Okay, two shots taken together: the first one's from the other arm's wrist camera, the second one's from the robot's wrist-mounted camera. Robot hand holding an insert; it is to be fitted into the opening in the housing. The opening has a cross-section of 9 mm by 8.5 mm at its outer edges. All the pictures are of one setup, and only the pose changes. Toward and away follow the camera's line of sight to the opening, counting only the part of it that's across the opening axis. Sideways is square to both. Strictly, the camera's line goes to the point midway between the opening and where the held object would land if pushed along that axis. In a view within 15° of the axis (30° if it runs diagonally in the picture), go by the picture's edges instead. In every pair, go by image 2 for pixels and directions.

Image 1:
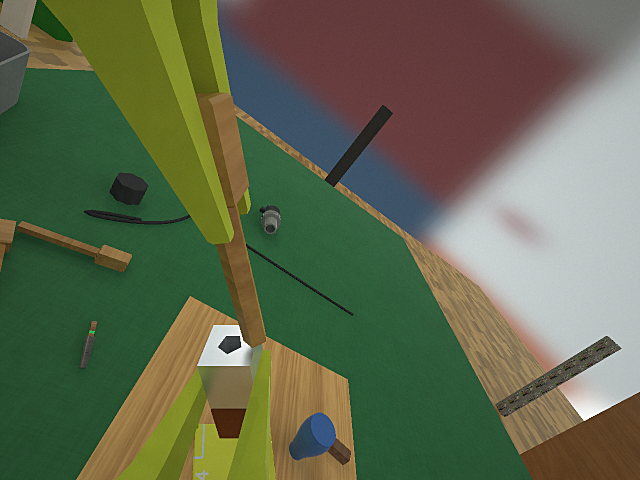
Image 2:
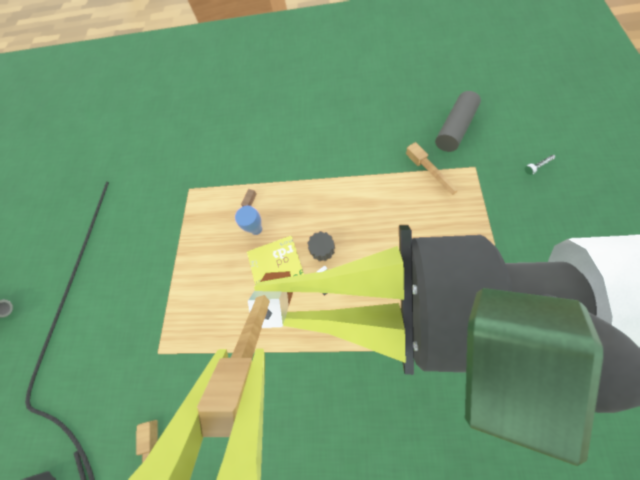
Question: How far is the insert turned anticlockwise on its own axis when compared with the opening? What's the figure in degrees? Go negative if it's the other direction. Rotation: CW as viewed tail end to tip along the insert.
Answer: -4.7
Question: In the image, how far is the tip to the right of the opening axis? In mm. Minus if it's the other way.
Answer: -4.8
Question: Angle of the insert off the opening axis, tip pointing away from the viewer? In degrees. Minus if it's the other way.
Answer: -1.2
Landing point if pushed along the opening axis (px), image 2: (264, 298)

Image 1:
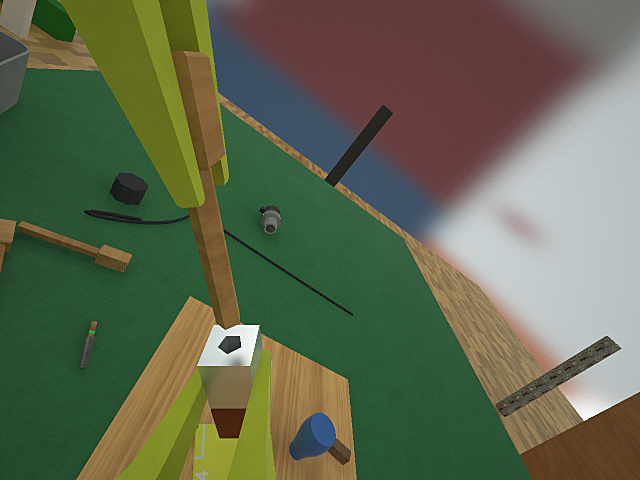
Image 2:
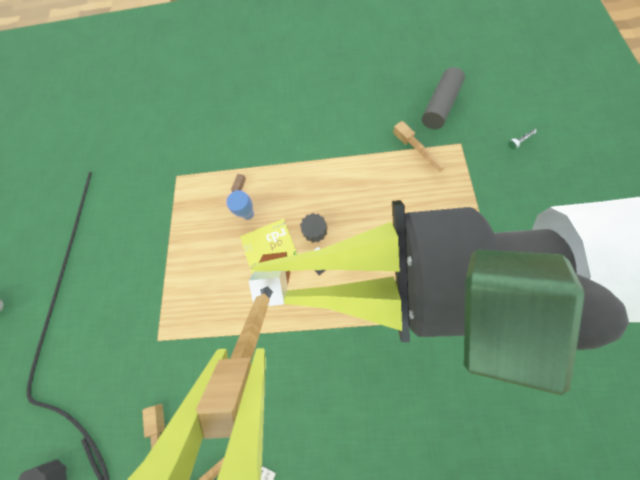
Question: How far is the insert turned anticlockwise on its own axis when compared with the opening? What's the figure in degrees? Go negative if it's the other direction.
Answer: -2.6
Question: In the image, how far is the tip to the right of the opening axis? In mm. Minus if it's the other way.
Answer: -0.6
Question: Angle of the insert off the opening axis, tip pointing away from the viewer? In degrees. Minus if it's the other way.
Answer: -0.7
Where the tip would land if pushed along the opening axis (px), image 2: (266, 290)

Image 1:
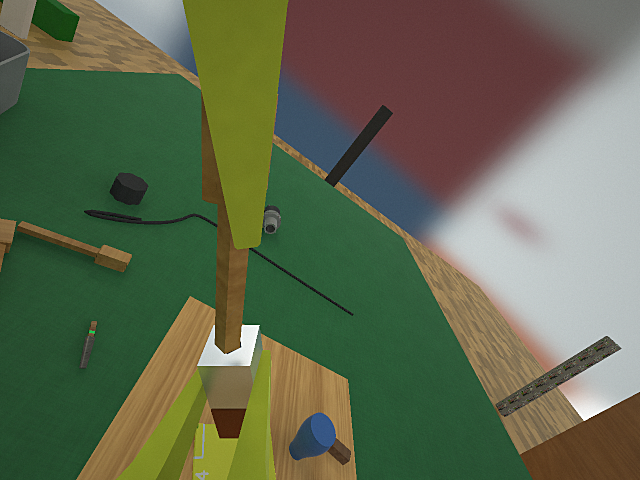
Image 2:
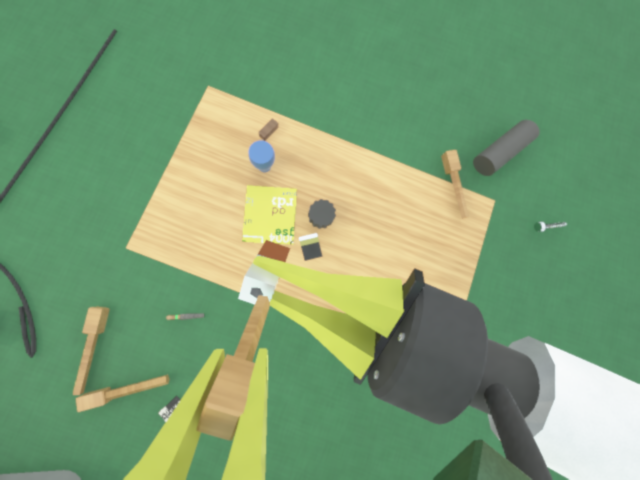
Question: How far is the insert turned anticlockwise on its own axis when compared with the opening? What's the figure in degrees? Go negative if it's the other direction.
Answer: -1.6
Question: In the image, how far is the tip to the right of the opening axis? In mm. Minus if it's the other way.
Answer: 5.8
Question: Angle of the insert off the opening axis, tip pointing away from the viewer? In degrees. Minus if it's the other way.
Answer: 11.7
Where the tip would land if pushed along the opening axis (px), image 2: (266, 293)

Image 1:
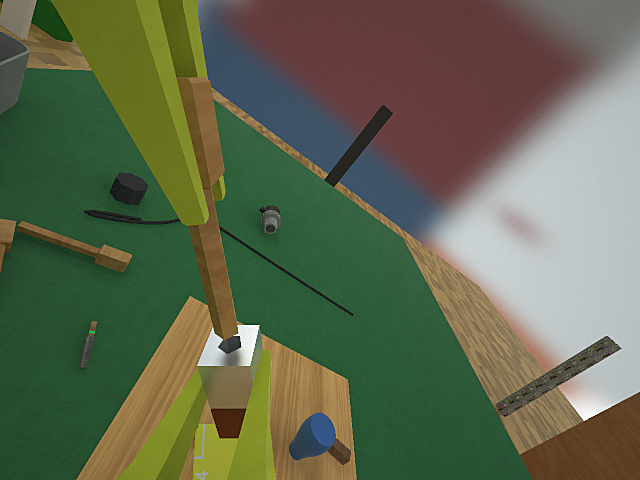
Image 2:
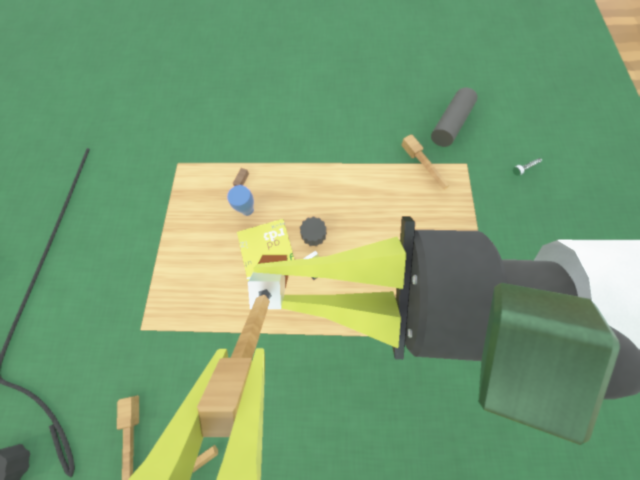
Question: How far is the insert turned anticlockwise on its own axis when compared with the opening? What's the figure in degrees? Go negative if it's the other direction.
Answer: 0.0
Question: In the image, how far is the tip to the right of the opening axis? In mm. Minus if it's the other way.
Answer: 0.0
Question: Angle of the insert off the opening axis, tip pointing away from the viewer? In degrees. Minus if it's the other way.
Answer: 0.0
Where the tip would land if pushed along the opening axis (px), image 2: (264, 295)

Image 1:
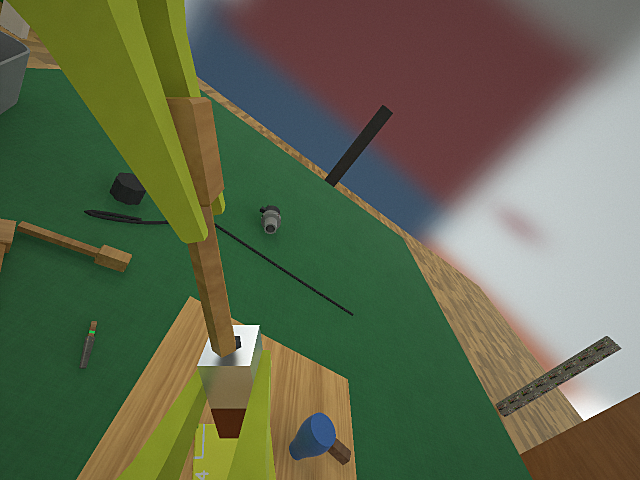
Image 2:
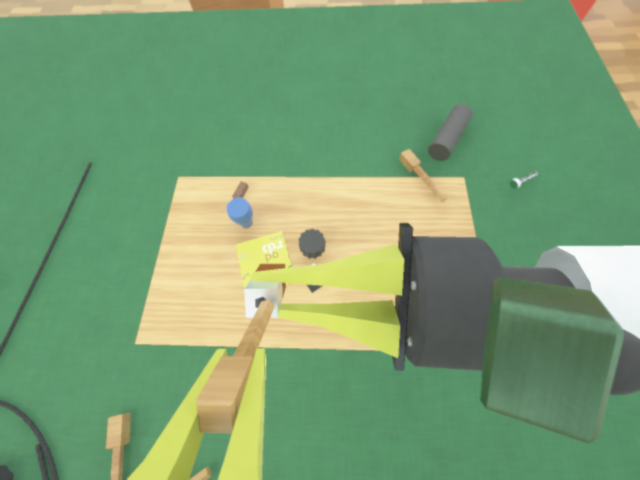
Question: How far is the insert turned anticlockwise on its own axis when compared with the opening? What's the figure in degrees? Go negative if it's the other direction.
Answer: 0.0
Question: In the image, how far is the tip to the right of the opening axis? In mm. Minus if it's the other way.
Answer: 4.0
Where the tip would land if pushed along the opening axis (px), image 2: (268, 303)
